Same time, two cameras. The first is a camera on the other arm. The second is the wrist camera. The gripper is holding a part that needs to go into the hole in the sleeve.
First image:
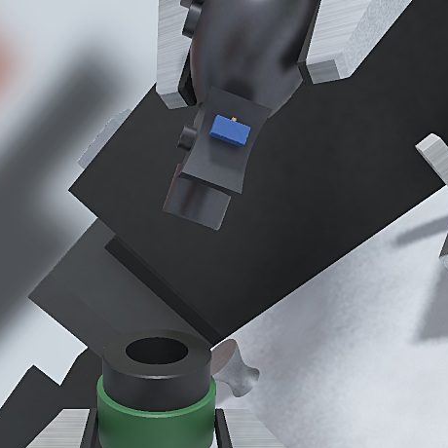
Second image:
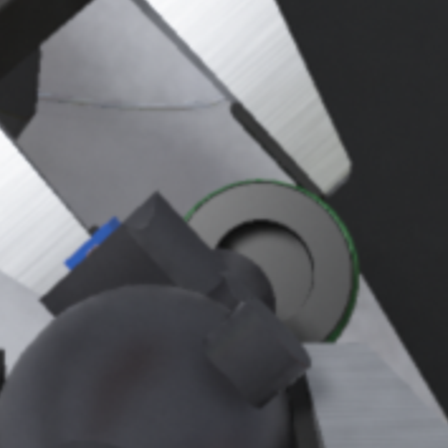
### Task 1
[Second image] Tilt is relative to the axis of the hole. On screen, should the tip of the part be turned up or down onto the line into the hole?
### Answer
down
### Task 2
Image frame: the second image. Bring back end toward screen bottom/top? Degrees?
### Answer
Toward screen top, 19°
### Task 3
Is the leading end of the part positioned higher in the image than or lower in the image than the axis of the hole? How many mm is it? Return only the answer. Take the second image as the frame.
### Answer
Lower, 5 mm
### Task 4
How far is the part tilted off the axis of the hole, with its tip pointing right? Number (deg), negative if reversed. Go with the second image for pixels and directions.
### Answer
8
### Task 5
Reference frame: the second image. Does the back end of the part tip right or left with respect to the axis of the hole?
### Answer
Left
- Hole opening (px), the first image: (156, 350)
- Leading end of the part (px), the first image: (190, 221)
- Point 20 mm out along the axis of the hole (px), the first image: (157, 271)
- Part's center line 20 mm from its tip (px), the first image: (221, 134)
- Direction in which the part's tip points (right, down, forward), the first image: [-0.33, 0.93, 0.14]
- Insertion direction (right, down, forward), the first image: [-0.01, 0.95, 0.32]
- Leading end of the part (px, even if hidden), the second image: (220, 301)
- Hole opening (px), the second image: (261, 271)
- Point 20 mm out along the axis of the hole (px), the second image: (261, 262)
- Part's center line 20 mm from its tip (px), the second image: (188, 359)
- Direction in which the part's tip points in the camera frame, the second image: [0.22, -0.09, 0.97]
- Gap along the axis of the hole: 32 mm
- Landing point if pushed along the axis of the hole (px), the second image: (228, 309)
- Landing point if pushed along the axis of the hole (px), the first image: (186, 348)
